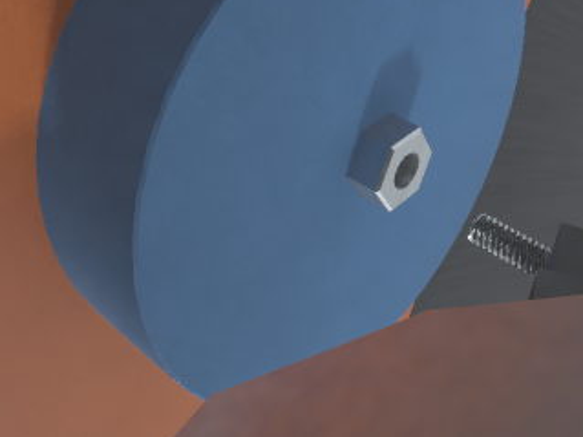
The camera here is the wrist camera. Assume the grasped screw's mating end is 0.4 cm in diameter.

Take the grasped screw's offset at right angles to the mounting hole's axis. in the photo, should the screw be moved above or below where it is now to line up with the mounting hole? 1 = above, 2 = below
1
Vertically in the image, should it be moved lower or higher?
Higher
